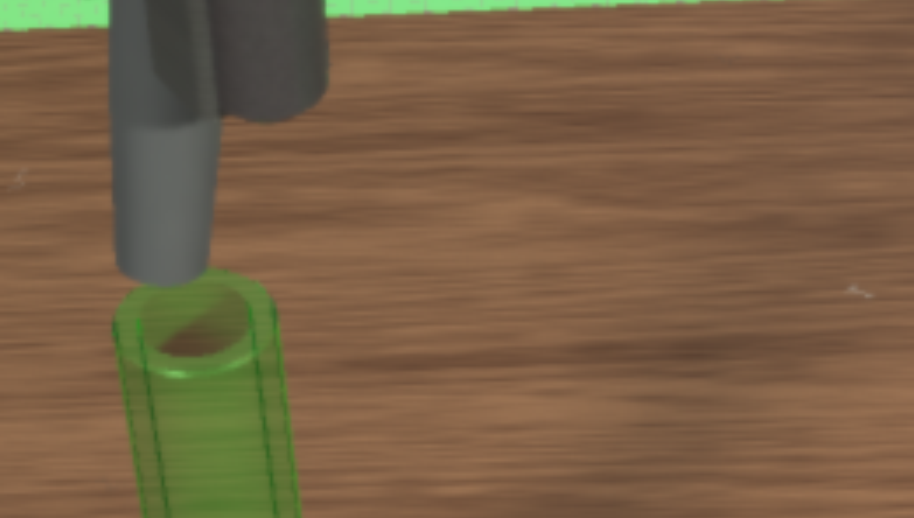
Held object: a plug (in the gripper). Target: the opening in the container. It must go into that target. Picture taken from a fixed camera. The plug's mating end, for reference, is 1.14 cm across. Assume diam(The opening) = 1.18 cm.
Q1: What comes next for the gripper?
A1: Swing the plug's upper end 8° to the left and 6° toward the viewer, pivoting on its tip. Move the plug 2.4 mm to the right and 2.7 mm away from the viewer. Then push it straight in.
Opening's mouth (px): [194, 319]
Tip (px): [161, 260]
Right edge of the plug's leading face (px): [208, 259]
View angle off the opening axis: 49°
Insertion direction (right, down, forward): [0.00, 0.68, 0.73]
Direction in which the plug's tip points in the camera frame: [-0.12, 0.76, 0.64]
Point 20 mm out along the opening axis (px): [173, 166]
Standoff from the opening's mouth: 10.6 mm
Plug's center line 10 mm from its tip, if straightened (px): [150, 182]
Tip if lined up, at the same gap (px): [183, 239]
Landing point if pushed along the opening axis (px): [173, 339]
